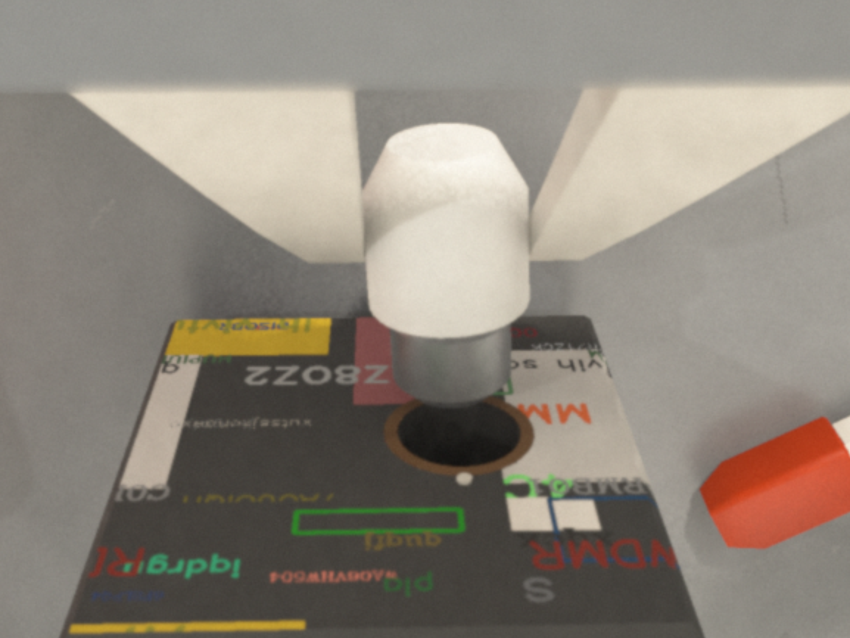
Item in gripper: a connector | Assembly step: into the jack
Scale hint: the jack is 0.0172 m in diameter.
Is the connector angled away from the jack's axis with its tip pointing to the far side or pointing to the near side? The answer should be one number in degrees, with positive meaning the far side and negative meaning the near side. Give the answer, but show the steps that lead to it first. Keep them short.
If it were straight, the connector would be seen about 59° from end-on
It's seen about 58° from end-on
Its rear end leans 59 - 58 = 1° to the near side, so its tip points to the far side
So: 1
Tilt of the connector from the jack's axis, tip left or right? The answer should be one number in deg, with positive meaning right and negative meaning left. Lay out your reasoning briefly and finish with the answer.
Tip at (452,385)
30 mm back along its center line: (444,189)
If it were straight, that would be at (455,188)
The difference has a component of 11.5 px left
At about 7.62 px/mm, that's 11.5 / 7.62 = 1.5 mm
Its rear end leans asin(1.5 / 30) = 3° that way, so its tip points right
So: 3
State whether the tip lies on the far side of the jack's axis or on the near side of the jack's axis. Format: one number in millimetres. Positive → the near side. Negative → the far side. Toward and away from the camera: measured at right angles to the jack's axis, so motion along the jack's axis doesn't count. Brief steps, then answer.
Tip at (452,385), jack at (459,431)
Gap along the axis ≈ 4.2 mm
Pushed straight in, it lands at (452,410)
Its miss has a component of 20.3 px to the far side
Scale that way ≈ 3.87 px/mm
Offset = 20.3 / 3.87 = 5.2 mm
So: -5.2
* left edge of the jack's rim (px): (397,429)
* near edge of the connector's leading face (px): (452,408)
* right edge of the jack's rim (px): (520,432)
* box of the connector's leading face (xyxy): [411, 364, 493, 408]
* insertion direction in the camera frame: [0.00, 0.92, 0.40]
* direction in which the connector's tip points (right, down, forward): [0.05, 0.91, 0.42]
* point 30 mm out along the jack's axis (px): (462,233)
